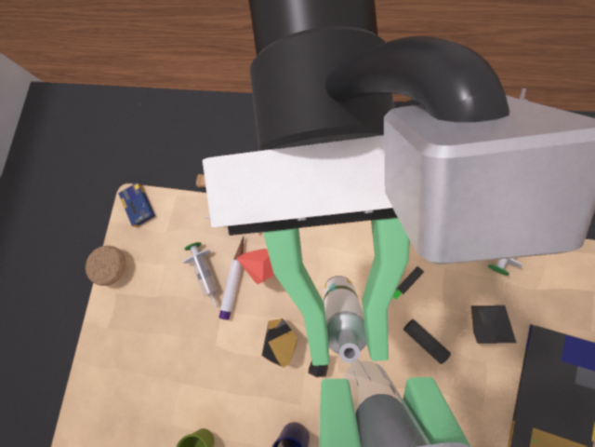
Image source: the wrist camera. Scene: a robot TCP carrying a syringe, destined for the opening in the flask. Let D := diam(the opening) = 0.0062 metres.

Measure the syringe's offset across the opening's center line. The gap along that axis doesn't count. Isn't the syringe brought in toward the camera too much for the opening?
Yes
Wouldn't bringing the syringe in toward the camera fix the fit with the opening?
No
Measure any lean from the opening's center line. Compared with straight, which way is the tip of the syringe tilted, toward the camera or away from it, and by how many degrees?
Away from the camera, 5.3°
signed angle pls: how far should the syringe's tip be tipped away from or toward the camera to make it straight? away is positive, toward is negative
-5.3°
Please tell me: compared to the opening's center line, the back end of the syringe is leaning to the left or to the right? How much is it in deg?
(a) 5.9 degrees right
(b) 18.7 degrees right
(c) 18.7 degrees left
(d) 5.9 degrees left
a
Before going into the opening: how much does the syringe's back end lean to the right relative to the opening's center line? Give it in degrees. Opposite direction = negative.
5.9
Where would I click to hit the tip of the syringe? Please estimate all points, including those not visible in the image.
[356, 364]
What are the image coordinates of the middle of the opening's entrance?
[349, 353]
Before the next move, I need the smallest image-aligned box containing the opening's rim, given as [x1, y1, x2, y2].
[343, 347, 355, 358]
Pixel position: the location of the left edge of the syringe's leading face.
[351, 365]
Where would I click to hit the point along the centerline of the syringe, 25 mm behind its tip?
[369, 393]
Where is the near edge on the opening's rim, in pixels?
[348, 347]
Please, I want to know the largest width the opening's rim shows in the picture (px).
12
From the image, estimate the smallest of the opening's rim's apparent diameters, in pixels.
11
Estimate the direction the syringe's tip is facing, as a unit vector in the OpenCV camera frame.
[-0.01, 0.00, 1.00]
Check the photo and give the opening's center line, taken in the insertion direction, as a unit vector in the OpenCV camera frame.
[0.07, -0.11, 0.99]
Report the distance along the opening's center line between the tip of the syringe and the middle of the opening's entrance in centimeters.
2.97 cm
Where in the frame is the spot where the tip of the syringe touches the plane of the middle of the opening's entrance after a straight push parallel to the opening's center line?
[350, 334]
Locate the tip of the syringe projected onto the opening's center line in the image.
[355, 386]
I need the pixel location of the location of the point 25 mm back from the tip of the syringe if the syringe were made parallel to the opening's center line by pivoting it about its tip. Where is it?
[363, 400]
